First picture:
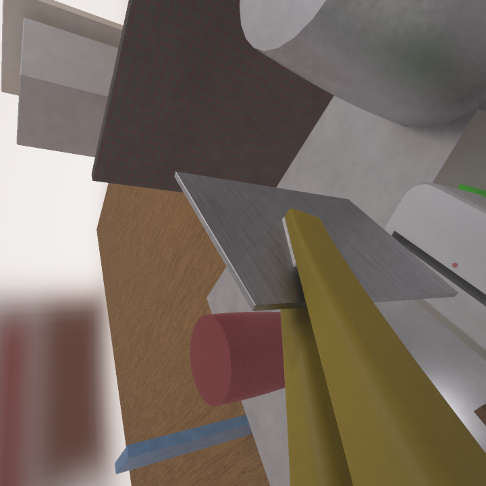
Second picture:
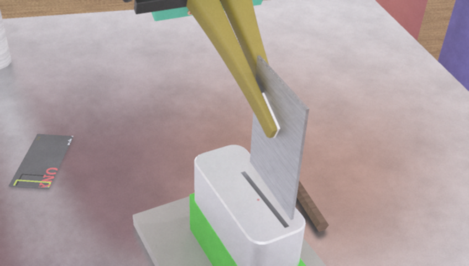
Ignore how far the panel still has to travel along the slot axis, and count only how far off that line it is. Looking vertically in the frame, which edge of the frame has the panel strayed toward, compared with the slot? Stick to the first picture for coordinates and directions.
The top edge

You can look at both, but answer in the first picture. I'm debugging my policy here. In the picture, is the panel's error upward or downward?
Upward

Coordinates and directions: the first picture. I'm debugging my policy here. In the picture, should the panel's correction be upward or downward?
Downward

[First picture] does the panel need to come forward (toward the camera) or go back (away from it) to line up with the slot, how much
forward, 10.0 mm

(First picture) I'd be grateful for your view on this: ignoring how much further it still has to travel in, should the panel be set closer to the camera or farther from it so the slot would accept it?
closer

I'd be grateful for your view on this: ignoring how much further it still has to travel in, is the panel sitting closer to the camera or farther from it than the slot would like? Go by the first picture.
farther

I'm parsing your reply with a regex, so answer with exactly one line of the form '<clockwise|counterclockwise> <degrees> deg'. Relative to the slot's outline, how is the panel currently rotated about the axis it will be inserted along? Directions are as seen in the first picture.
clockwise 4 deg

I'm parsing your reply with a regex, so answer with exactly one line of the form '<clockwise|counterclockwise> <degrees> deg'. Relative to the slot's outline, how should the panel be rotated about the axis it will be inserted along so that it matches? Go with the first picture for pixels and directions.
counterclockwise 4 deg
